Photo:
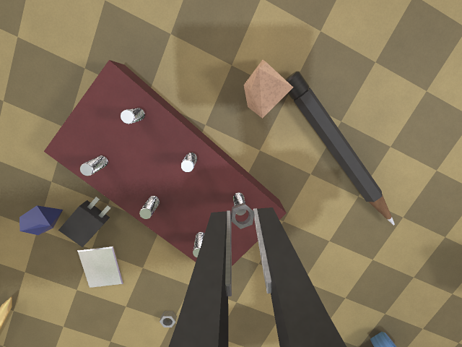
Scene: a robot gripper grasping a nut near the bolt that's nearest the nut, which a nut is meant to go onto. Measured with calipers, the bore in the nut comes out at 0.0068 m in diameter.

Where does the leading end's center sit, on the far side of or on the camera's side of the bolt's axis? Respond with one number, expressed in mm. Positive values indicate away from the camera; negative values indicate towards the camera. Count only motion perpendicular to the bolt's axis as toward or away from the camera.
0.2

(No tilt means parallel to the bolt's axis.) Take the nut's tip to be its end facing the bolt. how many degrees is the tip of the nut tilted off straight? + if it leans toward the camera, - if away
-13°

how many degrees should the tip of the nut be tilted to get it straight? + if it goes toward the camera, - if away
+13°

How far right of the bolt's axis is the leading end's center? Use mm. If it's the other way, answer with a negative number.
0.1

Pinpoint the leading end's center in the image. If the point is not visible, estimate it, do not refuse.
(241, 214)

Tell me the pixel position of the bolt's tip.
(240, 210)

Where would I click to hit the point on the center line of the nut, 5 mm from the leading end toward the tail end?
(242, 216)

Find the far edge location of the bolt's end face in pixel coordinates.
(241, 215)

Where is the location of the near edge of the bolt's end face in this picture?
(239, 204)

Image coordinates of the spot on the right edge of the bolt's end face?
(246, 209)

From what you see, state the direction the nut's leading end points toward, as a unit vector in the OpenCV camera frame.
[-0.10, -0.04, 0.99]

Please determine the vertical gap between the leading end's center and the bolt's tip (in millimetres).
4.4

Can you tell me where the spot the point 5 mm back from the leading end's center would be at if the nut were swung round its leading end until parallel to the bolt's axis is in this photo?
(242, 219)

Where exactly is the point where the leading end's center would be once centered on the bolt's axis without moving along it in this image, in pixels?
(241, 214)

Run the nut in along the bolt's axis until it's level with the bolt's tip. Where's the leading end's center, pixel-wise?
(240, 210)
